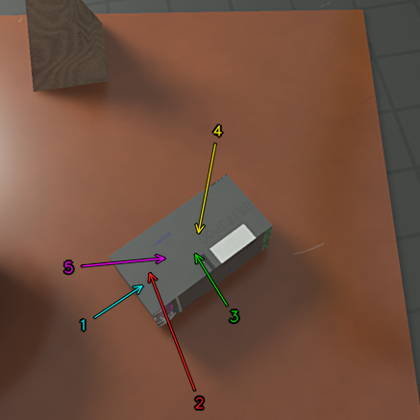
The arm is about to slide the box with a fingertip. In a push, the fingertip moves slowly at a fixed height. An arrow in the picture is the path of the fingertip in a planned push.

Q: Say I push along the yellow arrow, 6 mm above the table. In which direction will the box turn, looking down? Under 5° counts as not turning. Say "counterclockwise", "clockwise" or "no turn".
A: clockwise
